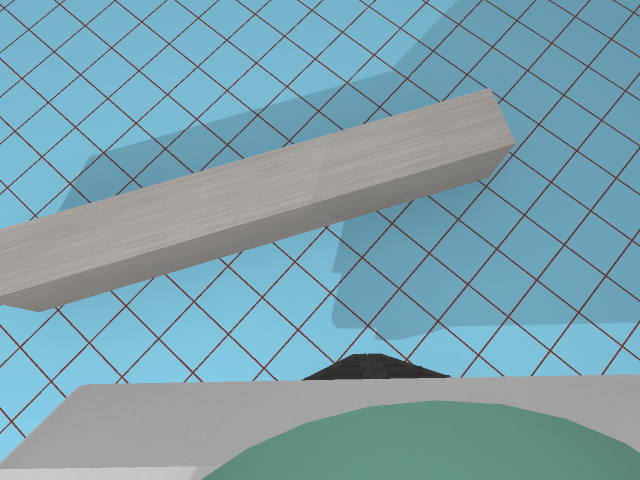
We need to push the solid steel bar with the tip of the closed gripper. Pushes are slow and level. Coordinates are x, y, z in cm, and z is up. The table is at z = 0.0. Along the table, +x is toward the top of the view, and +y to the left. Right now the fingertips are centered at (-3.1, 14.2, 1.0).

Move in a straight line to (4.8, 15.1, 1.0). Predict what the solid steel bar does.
It slides, and turns counterclockwise by about 25° (seen from above).

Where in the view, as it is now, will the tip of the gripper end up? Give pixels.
(333, 118)

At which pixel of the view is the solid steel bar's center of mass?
(257, 203)

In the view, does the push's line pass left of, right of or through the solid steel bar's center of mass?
Right of it
